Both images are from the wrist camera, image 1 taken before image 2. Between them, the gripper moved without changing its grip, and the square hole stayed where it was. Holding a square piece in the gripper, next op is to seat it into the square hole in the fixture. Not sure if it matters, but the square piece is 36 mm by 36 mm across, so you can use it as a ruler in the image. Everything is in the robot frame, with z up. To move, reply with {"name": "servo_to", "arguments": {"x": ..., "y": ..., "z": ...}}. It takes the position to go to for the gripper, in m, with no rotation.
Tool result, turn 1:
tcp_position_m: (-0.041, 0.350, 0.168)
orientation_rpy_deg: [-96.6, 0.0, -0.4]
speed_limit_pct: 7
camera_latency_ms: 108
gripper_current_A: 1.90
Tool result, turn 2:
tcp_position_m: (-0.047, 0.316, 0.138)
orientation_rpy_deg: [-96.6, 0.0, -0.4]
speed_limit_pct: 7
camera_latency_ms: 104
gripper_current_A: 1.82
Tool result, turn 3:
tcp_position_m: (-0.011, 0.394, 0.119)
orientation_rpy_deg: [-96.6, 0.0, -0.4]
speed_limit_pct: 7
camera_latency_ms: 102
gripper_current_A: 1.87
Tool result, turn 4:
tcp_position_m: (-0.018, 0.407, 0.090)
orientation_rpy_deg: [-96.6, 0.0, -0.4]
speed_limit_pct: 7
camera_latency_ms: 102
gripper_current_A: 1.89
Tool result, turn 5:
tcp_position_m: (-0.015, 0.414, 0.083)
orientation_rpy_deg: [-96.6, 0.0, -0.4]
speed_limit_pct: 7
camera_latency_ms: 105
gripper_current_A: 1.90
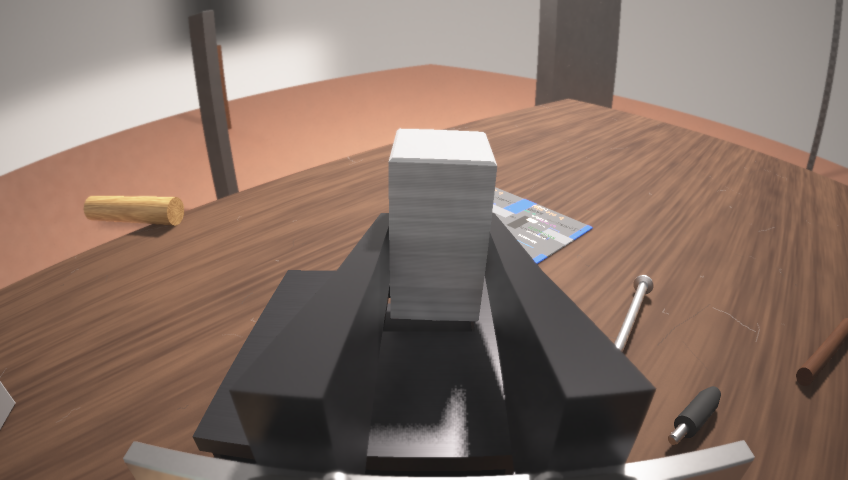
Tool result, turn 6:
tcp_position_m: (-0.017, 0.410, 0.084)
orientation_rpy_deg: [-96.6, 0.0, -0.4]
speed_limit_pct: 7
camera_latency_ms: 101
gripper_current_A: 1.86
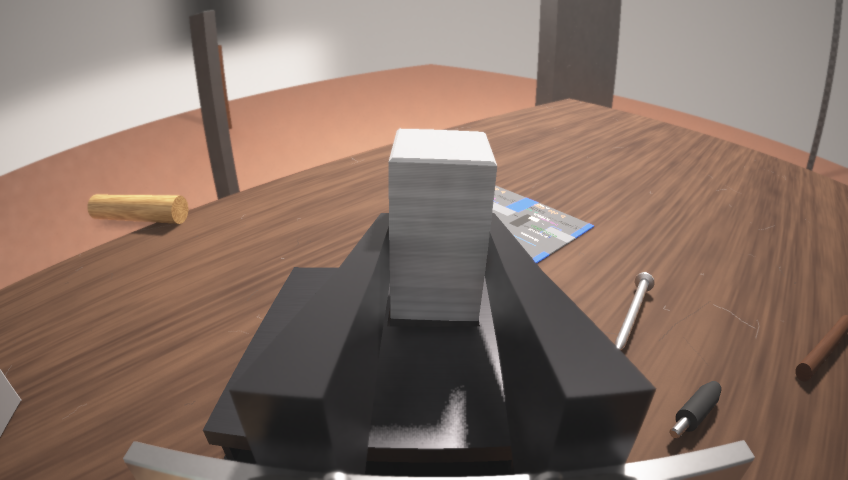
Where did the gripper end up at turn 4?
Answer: (-0.018, 0.407, 0.090)
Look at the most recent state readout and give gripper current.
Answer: 1.86 A
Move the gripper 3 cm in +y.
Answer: {"name": "servo_to", "arguments": {"x": -0.017, "y": 0.440, "z": 0.084}}
